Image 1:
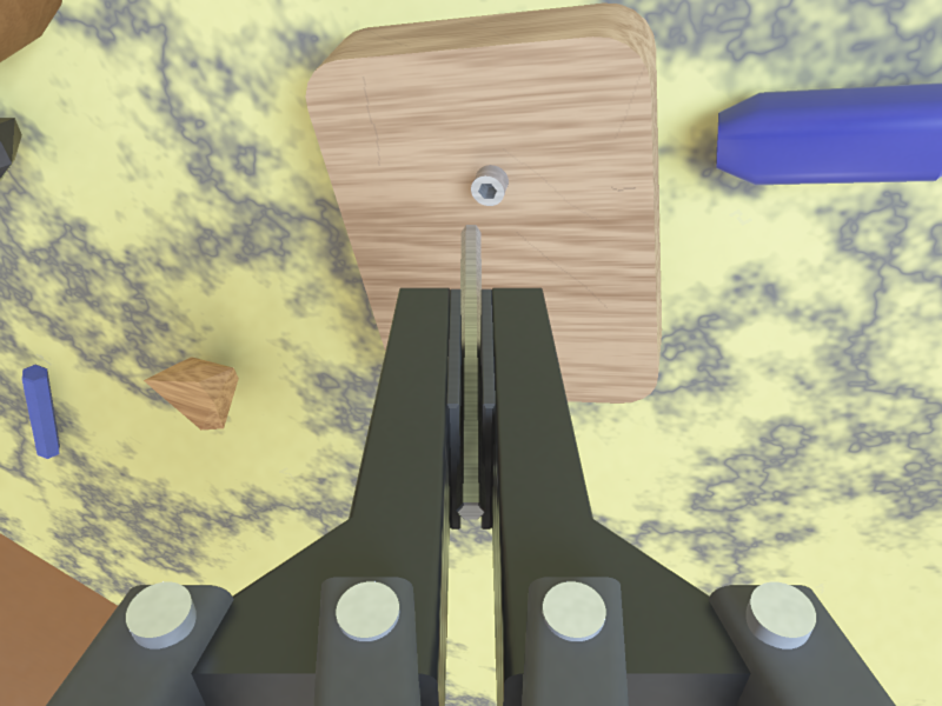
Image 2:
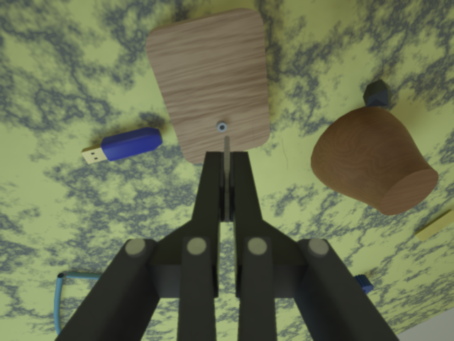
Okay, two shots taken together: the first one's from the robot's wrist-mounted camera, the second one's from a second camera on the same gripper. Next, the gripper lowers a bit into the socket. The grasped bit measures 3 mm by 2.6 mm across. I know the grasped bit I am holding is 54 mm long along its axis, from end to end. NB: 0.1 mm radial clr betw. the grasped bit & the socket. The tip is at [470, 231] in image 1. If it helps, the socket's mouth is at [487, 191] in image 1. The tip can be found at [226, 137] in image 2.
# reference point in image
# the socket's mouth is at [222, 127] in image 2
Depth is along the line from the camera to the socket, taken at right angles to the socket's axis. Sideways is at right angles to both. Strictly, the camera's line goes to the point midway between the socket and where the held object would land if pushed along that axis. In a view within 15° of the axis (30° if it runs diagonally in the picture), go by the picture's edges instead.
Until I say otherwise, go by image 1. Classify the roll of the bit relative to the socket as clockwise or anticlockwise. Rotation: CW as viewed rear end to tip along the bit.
clockwise
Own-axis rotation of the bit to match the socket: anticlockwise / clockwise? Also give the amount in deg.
10° anticlockwise
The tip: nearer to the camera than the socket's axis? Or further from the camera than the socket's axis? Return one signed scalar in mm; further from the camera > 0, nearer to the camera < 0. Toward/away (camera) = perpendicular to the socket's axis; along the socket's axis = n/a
0.0
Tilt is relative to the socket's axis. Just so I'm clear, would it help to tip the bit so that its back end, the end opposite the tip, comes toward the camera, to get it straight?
No
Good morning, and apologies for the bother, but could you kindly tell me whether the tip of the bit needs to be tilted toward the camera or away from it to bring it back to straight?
Toward
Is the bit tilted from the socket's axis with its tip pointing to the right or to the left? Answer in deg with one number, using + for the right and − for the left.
-12
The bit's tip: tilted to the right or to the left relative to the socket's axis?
left
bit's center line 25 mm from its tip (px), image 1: [470, 333]
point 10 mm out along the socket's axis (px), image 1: [473, 224]
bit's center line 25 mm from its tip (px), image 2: [226, 167]
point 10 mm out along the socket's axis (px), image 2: [226, 135]
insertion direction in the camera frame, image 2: [-0.23, -0.59, 0.78]
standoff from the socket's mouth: 12.0 mm
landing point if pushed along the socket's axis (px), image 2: [222, 127]
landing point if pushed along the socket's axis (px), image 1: [487, 191]
